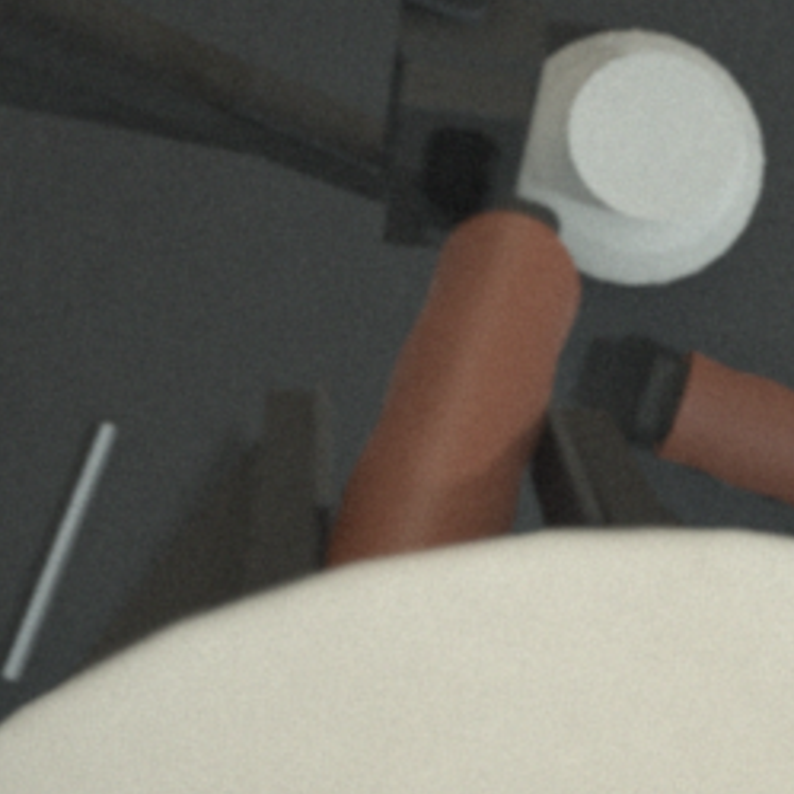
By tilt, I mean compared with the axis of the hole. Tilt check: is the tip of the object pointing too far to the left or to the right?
right

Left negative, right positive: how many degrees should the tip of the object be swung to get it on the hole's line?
-12°

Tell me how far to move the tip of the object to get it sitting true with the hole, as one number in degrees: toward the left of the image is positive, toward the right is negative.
12°

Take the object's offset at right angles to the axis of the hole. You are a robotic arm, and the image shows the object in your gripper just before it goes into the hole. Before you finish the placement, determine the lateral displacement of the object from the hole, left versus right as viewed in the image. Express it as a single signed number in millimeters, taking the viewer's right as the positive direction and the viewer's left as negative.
+7.9 mm

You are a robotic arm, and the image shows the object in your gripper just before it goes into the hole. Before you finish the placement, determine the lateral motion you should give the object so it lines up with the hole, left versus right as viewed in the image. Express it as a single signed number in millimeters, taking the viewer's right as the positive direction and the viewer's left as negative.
-7.9 mm

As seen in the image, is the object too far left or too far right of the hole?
Too far right

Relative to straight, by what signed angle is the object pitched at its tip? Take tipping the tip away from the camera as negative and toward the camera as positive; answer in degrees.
-2°

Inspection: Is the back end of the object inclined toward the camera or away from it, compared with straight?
The back end is inclined 2° toward the camera.
